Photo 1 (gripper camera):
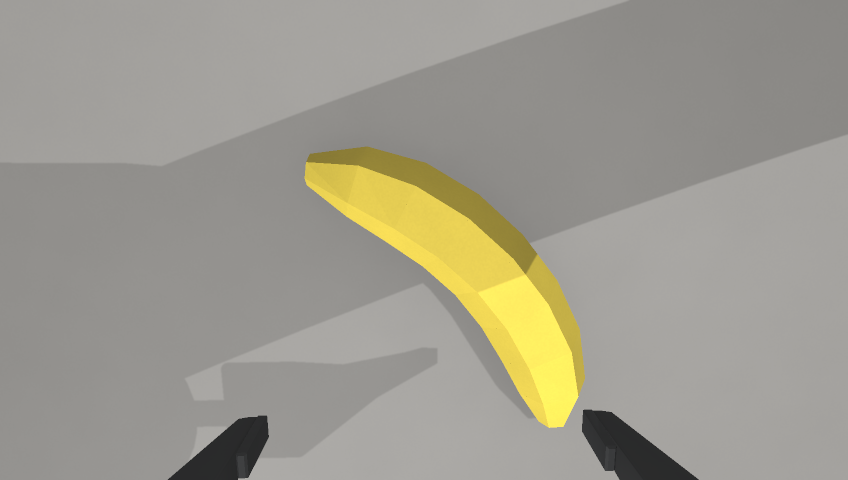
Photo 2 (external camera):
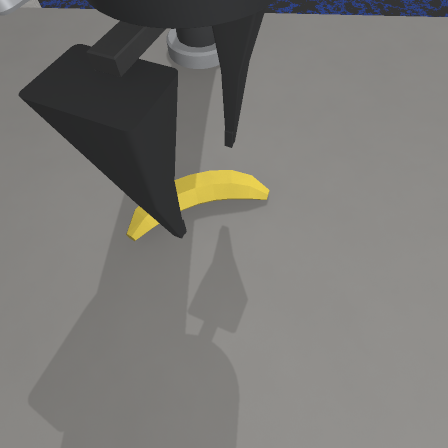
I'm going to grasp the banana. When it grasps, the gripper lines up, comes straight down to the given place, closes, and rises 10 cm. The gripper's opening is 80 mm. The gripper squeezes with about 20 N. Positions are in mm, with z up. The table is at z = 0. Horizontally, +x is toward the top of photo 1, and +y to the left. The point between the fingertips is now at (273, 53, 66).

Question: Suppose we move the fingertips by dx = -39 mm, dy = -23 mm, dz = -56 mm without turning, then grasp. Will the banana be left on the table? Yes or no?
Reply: Yes
